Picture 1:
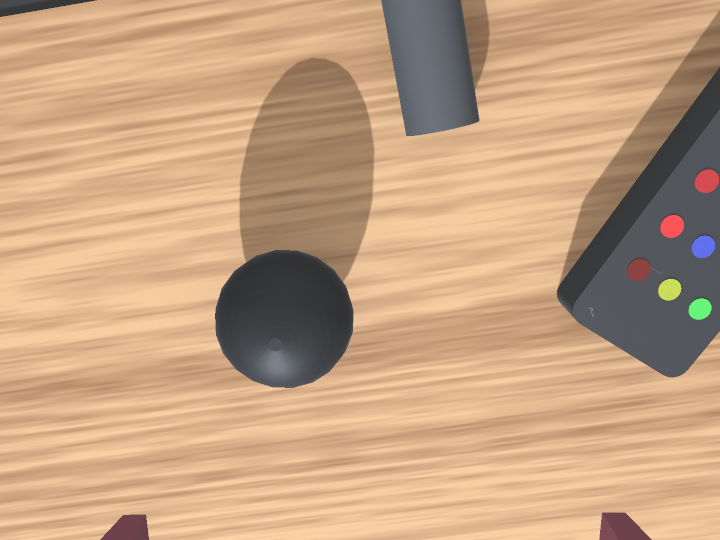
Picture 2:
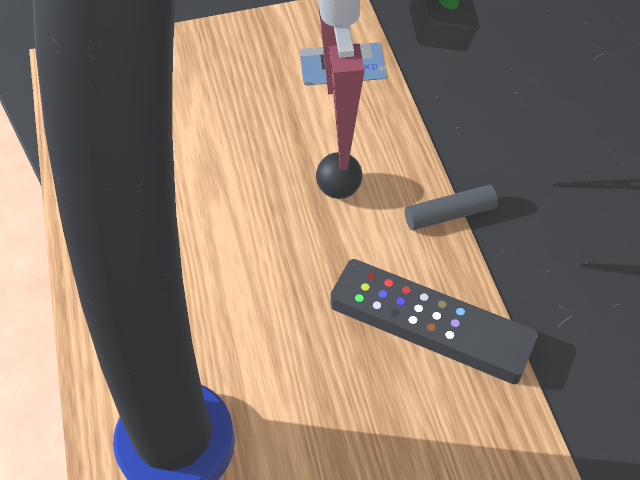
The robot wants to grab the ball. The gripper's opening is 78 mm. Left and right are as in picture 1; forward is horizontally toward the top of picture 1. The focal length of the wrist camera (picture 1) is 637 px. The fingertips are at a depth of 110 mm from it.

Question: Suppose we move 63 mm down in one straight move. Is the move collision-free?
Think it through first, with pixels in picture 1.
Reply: Path of the gripper's tip: (372, 527) to (371, 373)
Height above the table: 113 mm to 51 mm
Nothing is in the way.
Answer: Yes.

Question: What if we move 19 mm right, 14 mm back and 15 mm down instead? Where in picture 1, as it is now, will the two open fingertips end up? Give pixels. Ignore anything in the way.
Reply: (270, 539) and (661, 538)

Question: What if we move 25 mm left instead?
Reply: (3, 527) and (453, 525)

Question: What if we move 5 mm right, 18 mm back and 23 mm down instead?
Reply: (215, 530) and (579, 529)

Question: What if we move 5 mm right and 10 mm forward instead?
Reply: (172, 478) and (637, 475)

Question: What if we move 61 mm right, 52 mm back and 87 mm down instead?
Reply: (439, 489) and (680, 488)
